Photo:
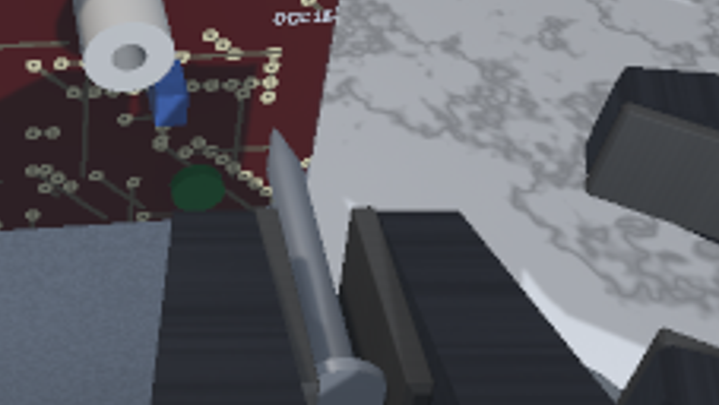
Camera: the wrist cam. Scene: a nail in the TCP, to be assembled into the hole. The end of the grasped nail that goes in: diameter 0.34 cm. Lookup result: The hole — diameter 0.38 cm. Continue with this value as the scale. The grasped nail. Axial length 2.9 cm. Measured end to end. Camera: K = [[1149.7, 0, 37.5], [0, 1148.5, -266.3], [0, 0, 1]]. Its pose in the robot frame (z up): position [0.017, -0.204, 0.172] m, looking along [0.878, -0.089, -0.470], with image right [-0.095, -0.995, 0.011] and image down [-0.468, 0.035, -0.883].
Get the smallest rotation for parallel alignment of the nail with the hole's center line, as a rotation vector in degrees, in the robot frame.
[0, -4, 5]
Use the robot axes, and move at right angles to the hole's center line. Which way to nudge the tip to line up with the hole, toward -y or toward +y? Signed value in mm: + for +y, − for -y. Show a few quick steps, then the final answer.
Move to the right ≈ -12.3 mm, along [-0.01, -0.96, 0.27]
Move away from the viewer ≈ -5.4 mm, along [0.00, -0.27, -0.96]
y: -12.3 × -0.96 + -5.4 × -0.27 = 13.3 mm
So: +13.3
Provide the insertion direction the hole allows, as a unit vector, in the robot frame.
[1.00, -0.01, 0.00]
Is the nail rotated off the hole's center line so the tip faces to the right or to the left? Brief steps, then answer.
Tip at (274, 130)
20 mm back along its center line: (318, 303)
If it were straight, that would be at (337, 312)
The difference has a component of 16.2 px to the left
At about 11.9 px/mm, that's 16.2 / 11.9 = 1.4 mm
Its rear end leans asin(1.4 / 20) = 4° that way, so its tip points to the right
So: Right
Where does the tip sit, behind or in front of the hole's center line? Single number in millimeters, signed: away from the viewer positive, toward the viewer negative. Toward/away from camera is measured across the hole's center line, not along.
+5.4
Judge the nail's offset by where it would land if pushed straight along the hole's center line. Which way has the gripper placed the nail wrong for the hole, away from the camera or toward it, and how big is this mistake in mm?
Away from the camera, 5.4 mm.
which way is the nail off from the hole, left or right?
right
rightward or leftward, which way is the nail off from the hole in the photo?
rightward
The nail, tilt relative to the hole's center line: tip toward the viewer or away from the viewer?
Away
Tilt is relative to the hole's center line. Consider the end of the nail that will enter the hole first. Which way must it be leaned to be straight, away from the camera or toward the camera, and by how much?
Toward the camera, 5°
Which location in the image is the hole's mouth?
(129, 57)
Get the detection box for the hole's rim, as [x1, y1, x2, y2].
[111, 44, 146, 70]
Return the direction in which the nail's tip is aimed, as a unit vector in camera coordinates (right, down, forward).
[0.00, -0.41, 0.91]
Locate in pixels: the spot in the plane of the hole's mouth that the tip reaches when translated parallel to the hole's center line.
(251, 63)
